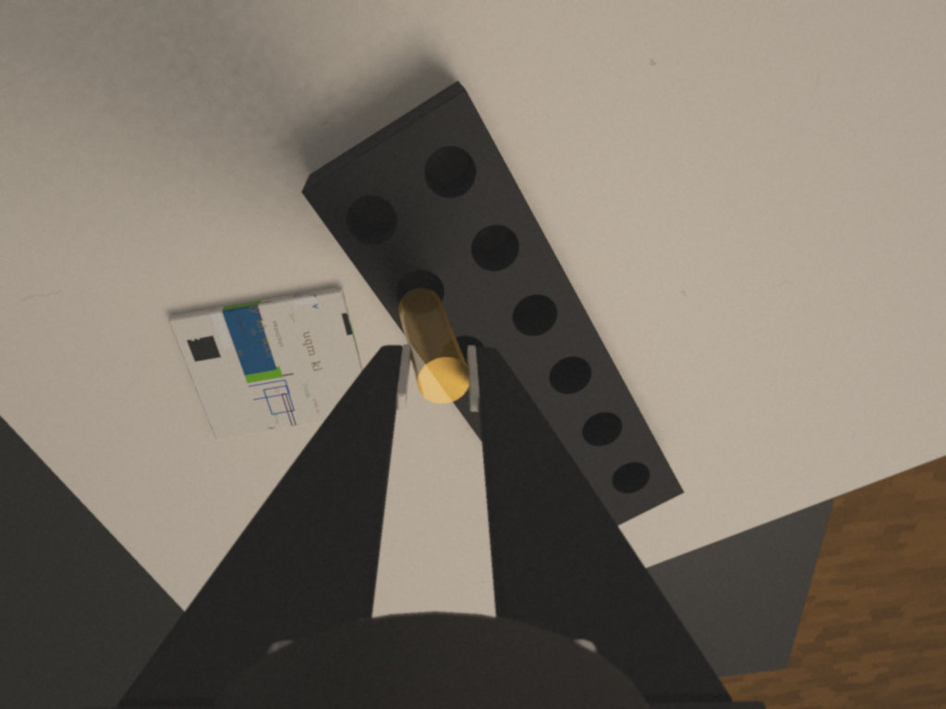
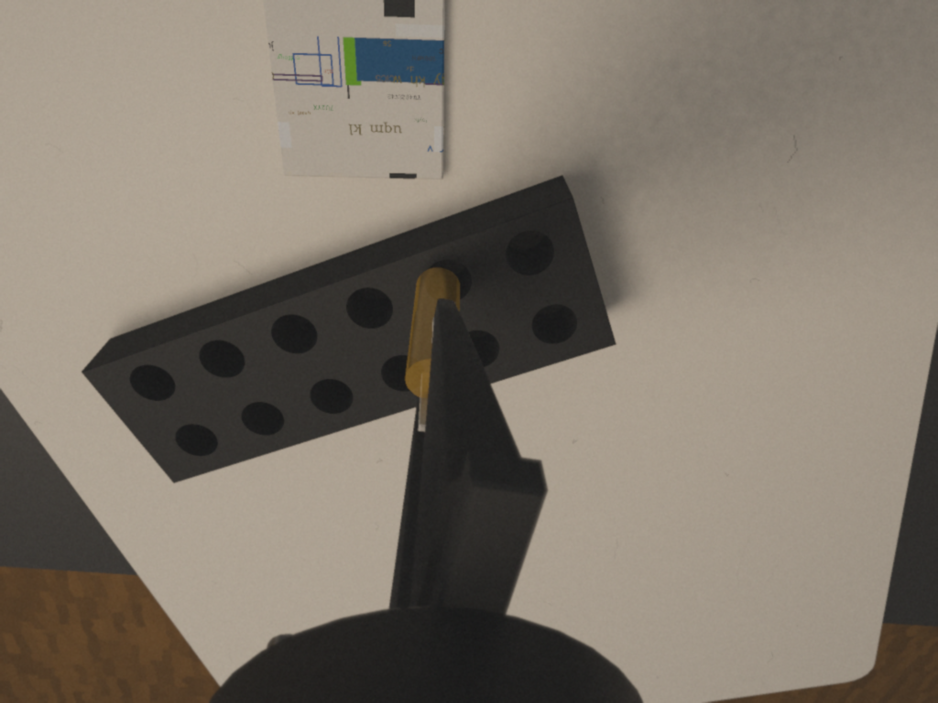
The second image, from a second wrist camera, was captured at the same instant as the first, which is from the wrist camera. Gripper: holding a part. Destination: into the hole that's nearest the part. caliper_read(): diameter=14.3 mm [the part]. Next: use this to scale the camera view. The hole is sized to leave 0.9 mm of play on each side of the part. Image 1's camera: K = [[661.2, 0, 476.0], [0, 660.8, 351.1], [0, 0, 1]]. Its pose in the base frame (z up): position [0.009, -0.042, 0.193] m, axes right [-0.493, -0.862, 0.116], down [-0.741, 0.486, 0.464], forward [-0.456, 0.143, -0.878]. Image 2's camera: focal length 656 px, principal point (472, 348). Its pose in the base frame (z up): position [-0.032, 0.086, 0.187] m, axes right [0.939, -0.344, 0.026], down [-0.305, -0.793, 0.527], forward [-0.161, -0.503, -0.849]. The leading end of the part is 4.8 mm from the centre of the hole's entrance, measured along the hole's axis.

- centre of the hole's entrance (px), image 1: (420, 292)
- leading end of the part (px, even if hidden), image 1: (420, 307)
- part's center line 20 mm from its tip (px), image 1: (428, 333)
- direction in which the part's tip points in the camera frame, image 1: [-0.20, -0.46, 0.86]
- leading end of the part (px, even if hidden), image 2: (438, 285)
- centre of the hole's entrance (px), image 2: (448, 281)
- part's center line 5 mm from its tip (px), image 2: (437, 293)
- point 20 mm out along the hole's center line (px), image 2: (447, 309)
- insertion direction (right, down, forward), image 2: [-0.03, -0.53, 0.85]
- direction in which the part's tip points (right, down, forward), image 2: [-0.01, -0.60, 0.80]
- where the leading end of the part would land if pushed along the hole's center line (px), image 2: (438, 278)
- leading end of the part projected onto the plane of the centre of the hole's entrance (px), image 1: (419, 301)
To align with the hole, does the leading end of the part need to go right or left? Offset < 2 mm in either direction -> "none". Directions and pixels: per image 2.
right
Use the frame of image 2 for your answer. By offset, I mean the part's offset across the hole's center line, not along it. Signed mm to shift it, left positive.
-3.2 mm
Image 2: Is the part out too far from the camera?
No
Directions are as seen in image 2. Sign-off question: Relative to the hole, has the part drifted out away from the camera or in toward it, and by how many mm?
In toward the camera, 0.9 mm
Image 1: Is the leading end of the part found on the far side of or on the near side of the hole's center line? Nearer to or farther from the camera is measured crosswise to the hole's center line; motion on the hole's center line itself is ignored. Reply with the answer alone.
far side
